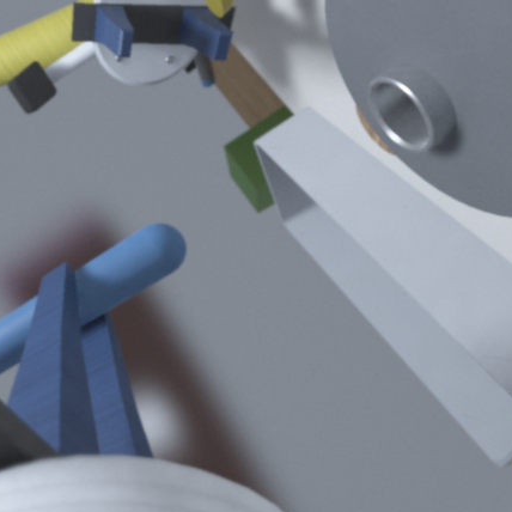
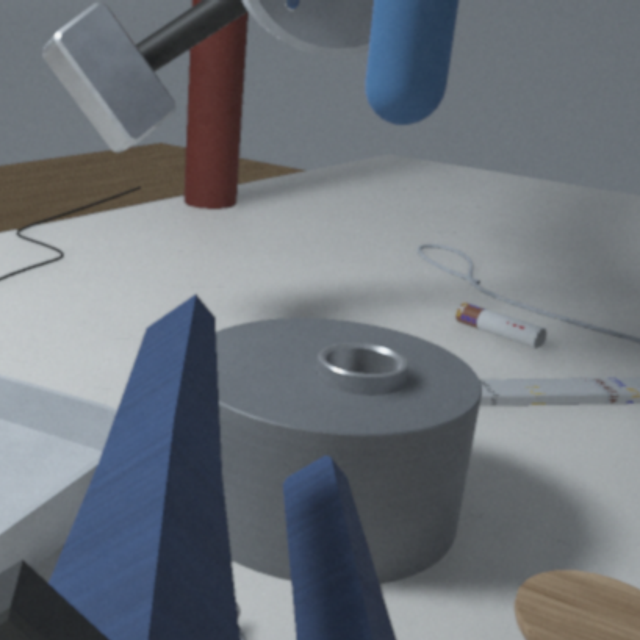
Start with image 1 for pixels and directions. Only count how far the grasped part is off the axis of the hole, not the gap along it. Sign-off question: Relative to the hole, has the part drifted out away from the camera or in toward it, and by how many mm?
Out away from the camera, 7.4 mm
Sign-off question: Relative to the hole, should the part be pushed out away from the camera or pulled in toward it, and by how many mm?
In toward the camera, 7.4 mm
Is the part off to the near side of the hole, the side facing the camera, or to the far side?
far
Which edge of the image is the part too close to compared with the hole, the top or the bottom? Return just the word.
top
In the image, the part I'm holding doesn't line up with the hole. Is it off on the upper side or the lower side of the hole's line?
upper
